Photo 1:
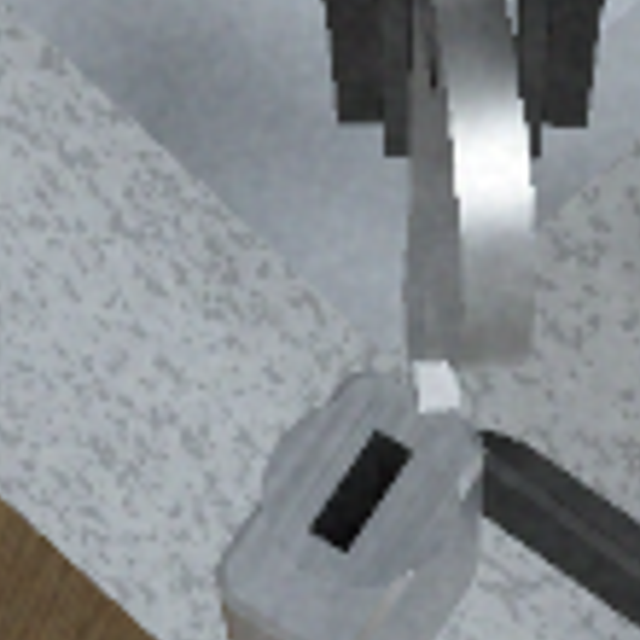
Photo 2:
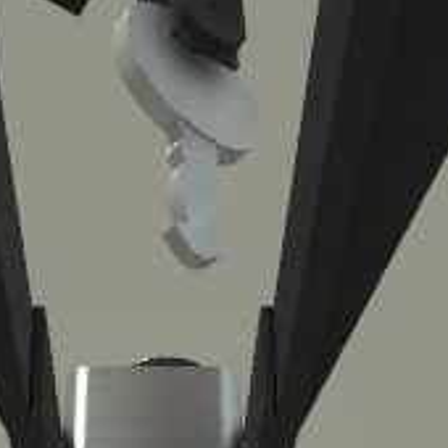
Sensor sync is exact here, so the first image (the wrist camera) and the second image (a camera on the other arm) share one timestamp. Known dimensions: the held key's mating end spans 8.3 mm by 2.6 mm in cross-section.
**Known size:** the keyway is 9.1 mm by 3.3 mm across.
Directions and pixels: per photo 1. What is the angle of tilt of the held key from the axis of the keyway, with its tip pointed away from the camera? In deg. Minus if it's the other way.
1
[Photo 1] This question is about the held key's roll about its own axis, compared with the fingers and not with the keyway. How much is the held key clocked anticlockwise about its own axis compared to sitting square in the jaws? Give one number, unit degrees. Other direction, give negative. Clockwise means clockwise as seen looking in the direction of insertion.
9
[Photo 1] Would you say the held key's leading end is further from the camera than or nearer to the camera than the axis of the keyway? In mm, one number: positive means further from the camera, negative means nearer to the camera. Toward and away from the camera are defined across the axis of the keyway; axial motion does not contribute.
1
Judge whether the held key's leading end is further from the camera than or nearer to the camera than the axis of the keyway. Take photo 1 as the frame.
further
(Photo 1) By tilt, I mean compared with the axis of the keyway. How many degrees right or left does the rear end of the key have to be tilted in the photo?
2° left.
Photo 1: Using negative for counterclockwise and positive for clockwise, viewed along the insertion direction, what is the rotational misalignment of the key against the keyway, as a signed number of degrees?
-41°
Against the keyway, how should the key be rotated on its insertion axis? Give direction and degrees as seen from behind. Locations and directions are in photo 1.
Clockwise 41°
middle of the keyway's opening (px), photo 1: (360, 490)
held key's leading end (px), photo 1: (428, 364)
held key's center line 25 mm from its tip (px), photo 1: (446, 222)
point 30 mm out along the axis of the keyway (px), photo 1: (350, 341)
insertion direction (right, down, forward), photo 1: [-0.03, 0.42, 0.91]
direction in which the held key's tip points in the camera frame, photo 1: [-0.07, 0.40, 0.91]
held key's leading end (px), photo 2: (192, 260)
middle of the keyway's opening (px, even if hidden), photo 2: (165, 400)
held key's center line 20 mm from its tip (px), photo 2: (189, 165)
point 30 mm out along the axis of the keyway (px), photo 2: (164, 248)
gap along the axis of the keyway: 23 mm
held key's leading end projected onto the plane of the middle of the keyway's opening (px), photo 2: (195, 379)
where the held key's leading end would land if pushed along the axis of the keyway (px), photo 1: (428, 475)
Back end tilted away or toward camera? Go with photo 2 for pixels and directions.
toward
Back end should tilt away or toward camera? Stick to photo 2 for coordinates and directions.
away
